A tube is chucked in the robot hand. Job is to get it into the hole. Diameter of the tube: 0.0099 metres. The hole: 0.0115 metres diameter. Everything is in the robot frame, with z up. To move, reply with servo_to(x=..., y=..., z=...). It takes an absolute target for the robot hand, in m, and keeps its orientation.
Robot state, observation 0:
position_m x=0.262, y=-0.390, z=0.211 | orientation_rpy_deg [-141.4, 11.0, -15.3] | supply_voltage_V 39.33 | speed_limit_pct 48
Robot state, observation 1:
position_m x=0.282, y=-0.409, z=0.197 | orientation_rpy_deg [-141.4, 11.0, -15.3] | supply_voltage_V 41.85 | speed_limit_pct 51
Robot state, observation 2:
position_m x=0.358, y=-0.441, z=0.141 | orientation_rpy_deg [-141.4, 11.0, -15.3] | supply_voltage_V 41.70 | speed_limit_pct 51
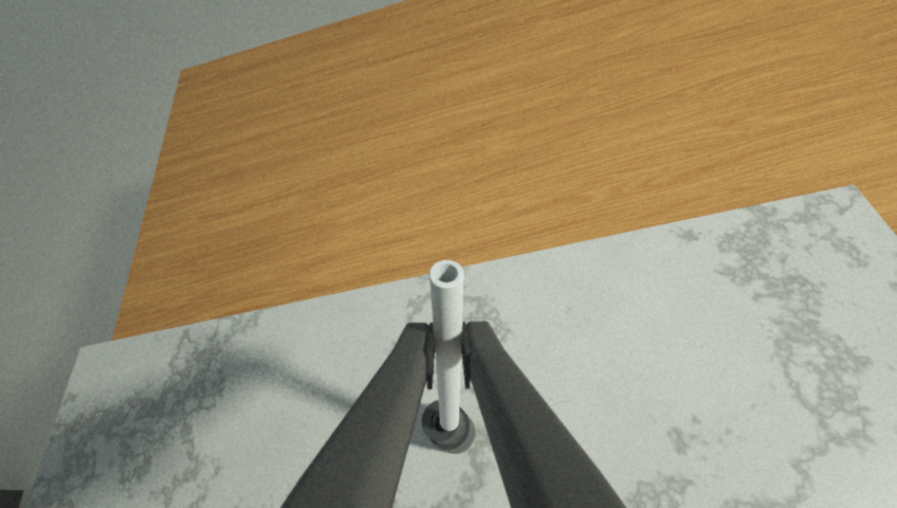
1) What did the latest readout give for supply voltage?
41.70 V
